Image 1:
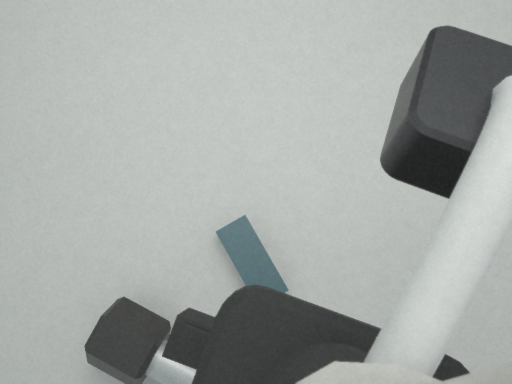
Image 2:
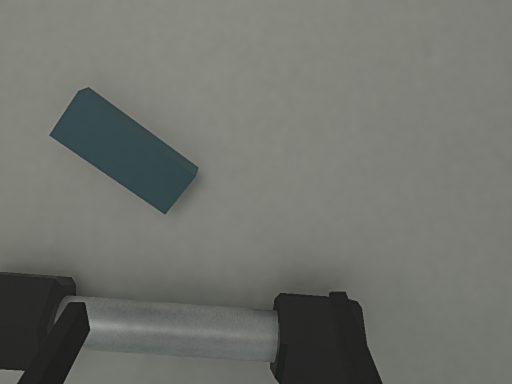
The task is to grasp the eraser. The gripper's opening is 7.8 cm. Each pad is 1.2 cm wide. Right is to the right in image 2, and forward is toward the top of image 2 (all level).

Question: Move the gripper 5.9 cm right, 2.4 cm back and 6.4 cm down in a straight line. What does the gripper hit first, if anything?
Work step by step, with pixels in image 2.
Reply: Path of the gripper's tip: [209, 310] to [341, 269]
Height above the table: 7.3 cm to 0.8 cm
Nothing is in the way.
Answer: Nothing
